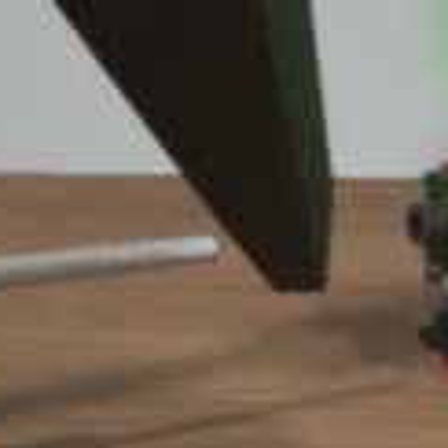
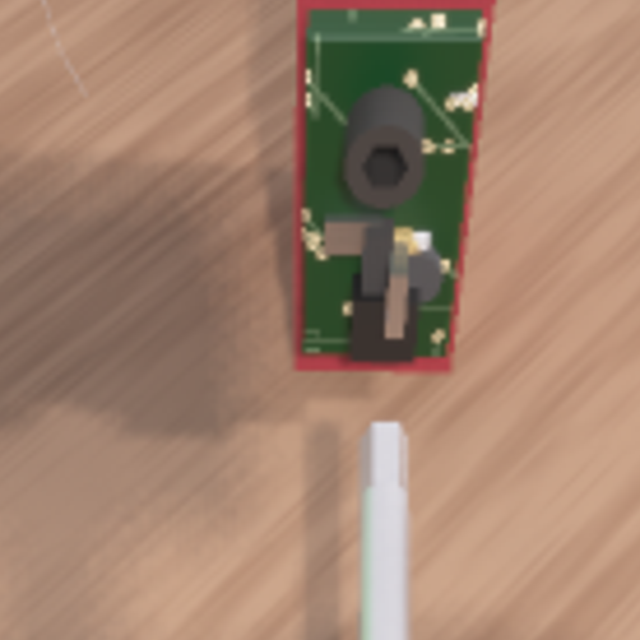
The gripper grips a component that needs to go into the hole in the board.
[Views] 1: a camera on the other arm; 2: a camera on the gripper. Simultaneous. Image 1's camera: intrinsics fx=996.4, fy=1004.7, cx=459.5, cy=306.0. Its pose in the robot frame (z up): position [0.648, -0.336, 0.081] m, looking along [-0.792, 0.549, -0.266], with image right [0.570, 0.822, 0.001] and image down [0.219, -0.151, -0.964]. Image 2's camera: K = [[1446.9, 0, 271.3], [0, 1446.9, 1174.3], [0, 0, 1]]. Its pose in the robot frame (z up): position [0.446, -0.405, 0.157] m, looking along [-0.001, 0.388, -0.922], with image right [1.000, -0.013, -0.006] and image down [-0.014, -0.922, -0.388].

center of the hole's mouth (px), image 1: (415, 225)
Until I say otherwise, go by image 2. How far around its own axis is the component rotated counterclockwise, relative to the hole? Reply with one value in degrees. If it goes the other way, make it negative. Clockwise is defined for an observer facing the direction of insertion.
0.0
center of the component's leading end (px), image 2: (384, 437)
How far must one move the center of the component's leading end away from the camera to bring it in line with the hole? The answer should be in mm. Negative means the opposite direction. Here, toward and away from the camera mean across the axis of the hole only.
-0.2
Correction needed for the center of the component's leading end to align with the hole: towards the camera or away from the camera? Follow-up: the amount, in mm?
towards, 0.2 mm
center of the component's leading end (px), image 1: (214, 249)
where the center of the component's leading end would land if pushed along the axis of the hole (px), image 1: (415, 225)
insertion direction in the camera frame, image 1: [0.85, -0.14, 0.51]
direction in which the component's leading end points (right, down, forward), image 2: [0.03, -0.92, 0.39]
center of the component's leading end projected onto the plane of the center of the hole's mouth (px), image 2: (385, 169)
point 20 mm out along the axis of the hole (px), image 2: (384, 276)
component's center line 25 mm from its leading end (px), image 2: (384, 608)
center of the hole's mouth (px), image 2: (385, 167)
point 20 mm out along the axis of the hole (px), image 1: (334, 234)
